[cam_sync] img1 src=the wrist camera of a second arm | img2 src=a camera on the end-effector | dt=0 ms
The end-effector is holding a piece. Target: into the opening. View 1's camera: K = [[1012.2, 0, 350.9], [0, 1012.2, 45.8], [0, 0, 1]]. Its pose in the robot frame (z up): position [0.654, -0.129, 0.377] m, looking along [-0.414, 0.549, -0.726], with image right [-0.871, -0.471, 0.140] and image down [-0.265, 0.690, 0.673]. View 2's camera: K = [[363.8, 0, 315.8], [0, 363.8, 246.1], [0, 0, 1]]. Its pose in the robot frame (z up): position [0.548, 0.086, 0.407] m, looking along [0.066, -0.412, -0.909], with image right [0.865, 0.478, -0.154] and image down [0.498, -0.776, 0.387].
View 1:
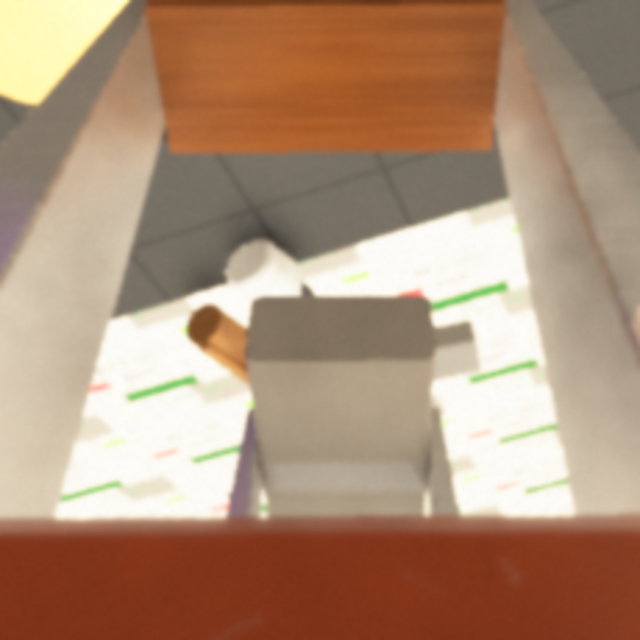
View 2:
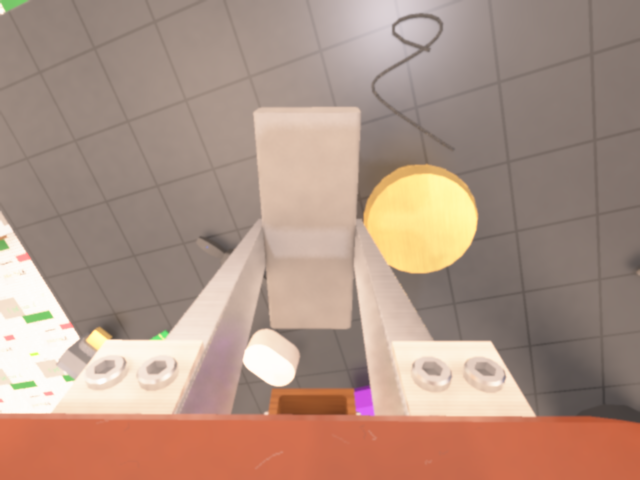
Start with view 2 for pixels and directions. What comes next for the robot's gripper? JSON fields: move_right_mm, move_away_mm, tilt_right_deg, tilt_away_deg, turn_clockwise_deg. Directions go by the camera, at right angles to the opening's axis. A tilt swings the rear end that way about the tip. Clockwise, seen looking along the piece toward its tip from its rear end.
{"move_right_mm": 0.0, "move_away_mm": 0.0, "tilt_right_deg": 0, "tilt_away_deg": 0, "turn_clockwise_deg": 0}
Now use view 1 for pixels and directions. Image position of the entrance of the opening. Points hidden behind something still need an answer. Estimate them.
(332, 92)
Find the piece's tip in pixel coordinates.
(340, 327)
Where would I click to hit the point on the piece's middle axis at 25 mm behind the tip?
(343, 407)
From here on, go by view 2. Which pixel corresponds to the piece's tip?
(311, 317)
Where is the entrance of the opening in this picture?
(312, 407)
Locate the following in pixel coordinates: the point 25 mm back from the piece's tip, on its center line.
(310, 264)
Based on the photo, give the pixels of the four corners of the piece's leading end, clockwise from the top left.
(273, 307), (349, 307), (351, 329), (269, 328)
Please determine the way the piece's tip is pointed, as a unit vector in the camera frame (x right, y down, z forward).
[0.01, 0.89, 0.46]
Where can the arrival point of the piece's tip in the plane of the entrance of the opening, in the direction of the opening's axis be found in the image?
(312, 407)
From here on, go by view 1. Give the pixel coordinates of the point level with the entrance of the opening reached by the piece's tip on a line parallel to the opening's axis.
(332, 92)
